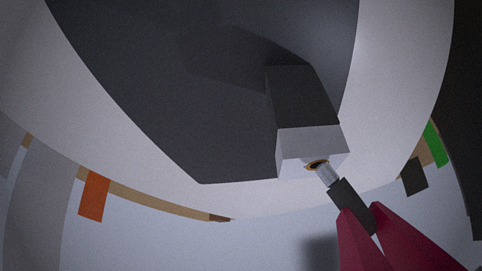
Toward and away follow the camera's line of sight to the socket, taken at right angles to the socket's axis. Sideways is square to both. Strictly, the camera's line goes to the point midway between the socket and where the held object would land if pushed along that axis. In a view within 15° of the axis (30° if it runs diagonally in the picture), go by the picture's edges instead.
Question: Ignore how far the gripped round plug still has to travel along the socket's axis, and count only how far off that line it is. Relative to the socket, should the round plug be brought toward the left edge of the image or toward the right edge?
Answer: It should be brought toward the left edge.
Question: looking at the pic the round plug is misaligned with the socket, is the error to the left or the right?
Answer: to the right
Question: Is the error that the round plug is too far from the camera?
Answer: No
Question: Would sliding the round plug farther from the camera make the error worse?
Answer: No
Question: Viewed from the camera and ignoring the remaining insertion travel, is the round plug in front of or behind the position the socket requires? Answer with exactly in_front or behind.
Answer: in_front
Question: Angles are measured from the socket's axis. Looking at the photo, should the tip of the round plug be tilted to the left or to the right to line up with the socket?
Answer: To the right.
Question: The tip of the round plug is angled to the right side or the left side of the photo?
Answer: It is angled to the left side.
